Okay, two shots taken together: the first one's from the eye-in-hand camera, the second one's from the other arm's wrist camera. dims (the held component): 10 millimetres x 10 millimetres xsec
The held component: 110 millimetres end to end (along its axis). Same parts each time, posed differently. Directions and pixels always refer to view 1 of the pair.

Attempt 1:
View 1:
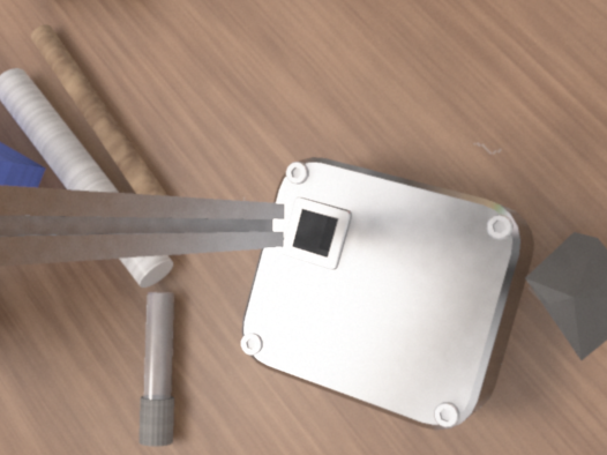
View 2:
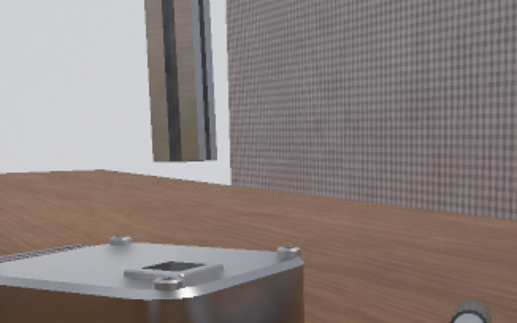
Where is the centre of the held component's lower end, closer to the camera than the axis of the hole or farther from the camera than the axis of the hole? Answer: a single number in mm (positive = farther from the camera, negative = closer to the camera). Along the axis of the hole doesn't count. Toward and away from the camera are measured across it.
3.9

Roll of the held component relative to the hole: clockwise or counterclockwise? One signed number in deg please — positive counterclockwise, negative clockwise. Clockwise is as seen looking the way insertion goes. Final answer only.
14

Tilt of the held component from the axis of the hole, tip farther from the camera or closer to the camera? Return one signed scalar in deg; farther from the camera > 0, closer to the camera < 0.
2

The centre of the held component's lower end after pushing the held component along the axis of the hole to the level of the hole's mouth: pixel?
(300,229)

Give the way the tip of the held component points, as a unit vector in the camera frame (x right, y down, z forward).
[0.38, 0.00, 0.93]

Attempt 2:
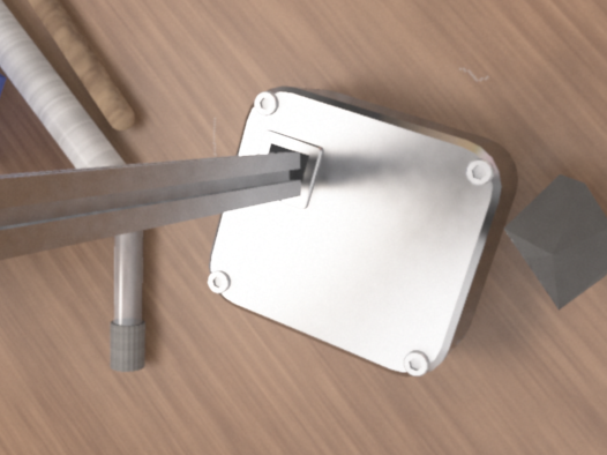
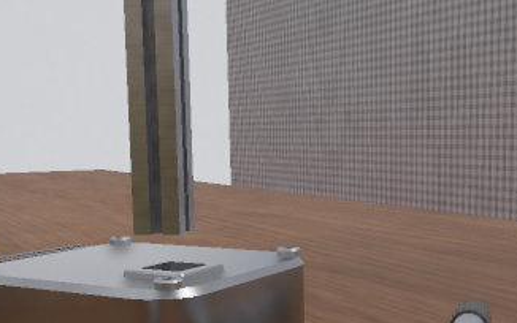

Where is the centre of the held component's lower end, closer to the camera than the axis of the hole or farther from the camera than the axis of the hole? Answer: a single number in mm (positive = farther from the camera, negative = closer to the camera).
-2.0

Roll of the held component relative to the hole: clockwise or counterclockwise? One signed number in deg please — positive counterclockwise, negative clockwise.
19

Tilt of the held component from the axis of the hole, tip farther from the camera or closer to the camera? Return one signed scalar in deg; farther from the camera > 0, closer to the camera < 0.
0

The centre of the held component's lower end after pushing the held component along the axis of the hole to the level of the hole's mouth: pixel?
(292,173)

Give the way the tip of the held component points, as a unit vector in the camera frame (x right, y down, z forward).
[0.41, -0.11, 0.90]

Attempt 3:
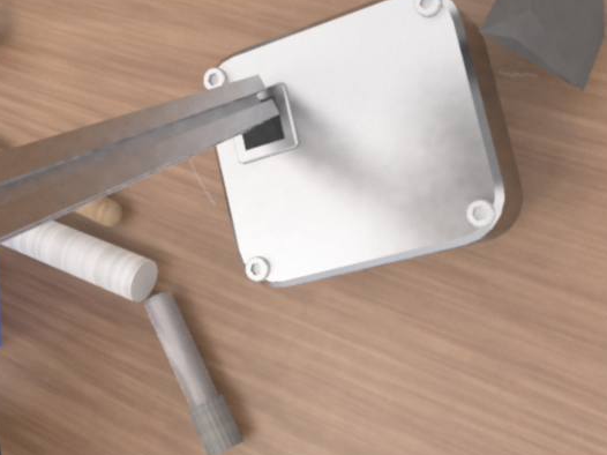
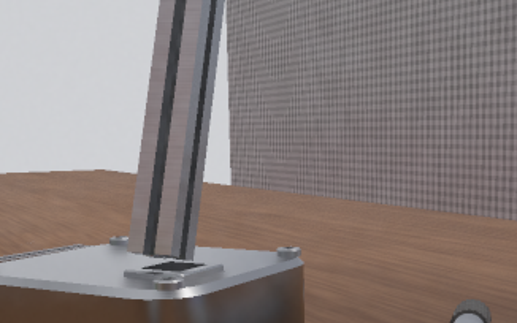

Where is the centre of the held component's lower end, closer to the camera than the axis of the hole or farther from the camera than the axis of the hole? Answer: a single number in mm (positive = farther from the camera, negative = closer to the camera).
1.9

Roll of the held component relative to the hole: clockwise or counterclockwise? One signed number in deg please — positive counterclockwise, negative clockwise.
10

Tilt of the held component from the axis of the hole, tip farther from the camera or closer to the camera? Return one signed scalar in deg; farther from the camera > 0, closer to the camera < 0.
8

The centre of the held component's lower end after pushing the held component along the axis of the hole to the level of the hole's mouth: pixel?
(256,105)

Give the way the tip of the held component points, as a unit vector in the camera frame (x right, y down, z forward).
[0.35, -0.27, 0.90]

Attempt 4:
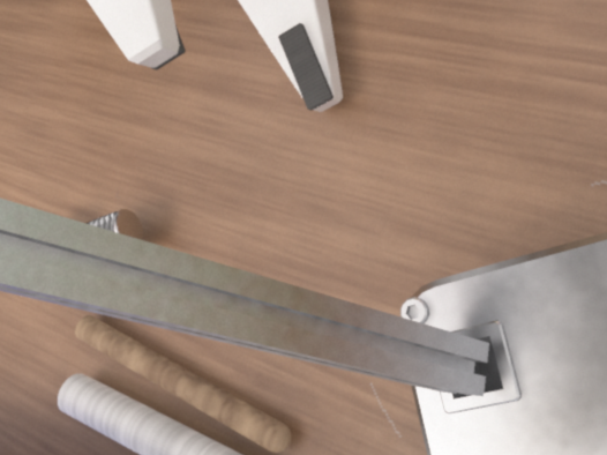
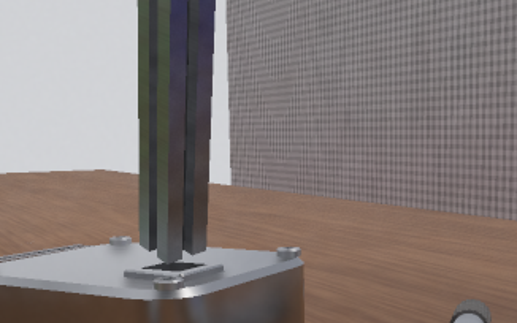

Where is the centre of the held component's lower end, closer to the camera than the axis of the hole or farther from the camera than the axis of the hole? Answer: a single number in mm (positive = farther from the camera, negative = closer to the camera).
-0.1

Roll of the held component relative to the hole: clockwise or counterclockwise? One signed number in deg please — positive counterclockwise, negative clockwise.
-16

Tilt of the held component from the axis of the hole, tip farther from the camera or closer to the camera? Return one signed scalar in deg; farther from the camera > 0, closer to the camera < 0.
-17

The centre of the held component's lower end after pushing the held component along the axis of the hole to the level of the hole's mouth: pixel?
(471,367)

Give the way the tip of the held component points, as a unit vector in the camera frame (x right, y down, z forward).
[0.76, 0.26, 0.59]

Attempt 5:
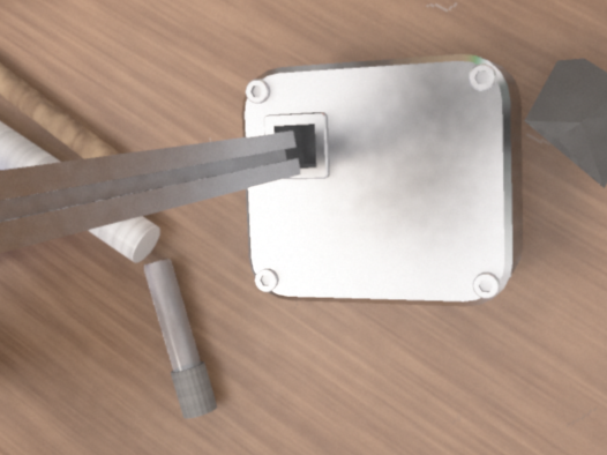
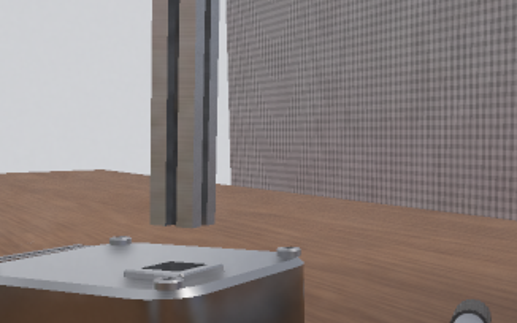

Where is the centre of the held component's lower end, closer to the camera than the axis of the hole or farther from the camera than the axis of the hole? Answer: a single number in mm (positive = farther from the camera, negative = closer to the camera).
1.4

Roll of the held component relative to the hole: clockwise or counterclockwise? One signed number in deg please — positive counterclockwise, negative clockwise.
8

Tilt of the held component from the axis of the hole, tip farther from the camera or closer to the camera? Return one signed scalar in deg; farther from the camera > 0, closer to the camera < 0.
-3

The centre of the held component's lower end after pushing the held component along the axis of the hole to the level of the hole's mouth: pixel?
(290,154)

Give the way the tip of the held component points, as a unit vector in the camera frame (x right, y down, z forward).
[0.40, -0.15, 0.90]
